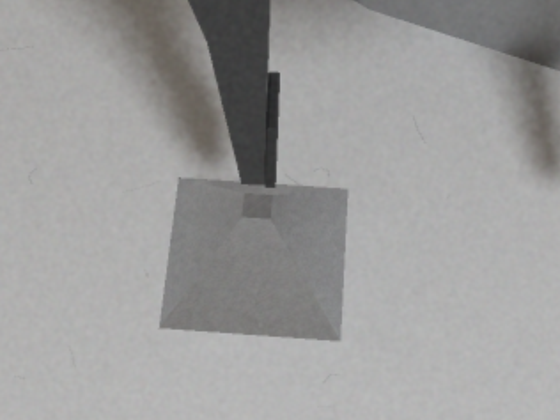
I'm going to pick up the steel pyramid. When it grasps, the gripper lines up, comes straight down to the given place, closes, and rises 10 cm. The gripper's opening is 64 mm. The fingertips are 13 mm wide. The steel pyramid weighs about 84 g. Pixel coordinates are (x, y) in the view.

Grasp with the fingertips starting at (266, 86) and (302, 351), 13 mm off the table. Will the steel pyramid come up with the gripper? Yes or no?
No
